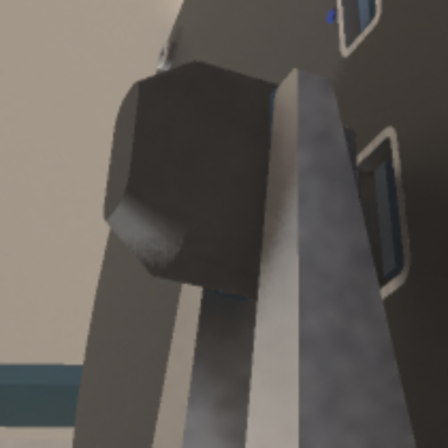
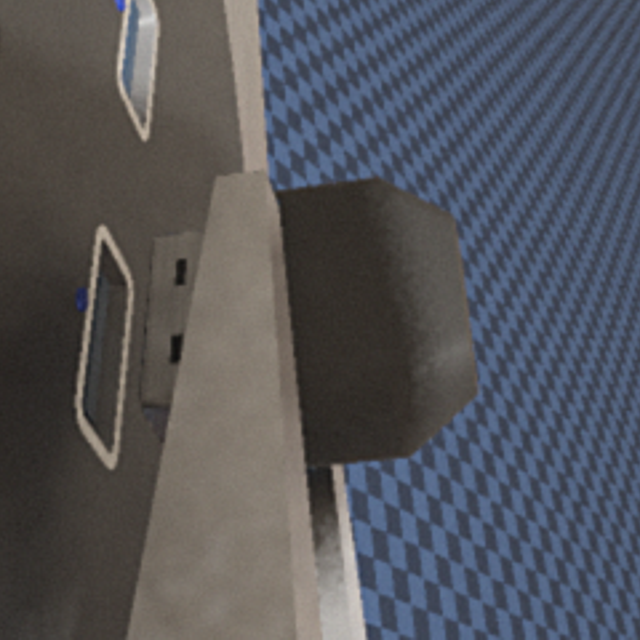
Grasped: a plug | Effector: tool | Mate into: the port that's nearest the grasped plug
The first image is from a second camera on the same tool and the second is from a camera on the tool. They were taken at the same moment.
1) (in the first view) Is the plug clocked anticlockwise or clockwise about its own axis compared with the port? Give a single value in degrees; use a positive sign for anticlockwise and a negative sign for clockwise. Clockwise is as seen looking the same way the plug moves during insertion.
0
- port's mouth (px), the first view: (378, 214)
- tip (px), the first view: (342, 206)
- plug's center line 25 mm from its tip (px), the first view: (133, 151)
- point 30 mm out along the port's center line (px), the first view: (130, 149)
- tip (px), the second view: (158, 338)
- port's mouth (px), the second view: (106, 343)
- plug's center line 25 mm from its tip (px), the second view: (449, 303)
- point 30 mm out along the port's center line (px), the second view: (454, 302)
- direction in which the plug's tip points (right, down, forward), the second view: [-0.98, 0.16, 0.15]
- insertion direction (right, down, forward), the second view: [-0.98, 0.15, 0.15]
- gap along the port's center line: 4.7 mm
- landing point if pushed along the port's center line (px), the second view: (106, 344)
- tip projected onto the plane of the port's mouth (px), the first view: (378, 215)
